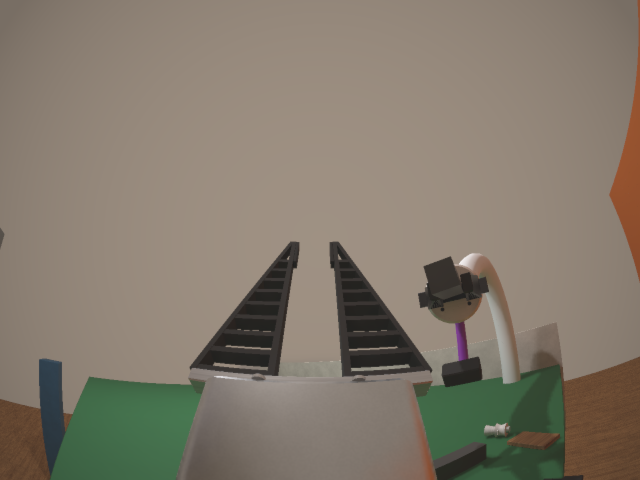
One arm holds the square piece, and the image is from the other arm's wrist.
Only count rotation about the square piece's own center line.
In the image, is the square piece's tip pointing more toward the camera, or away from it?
toward
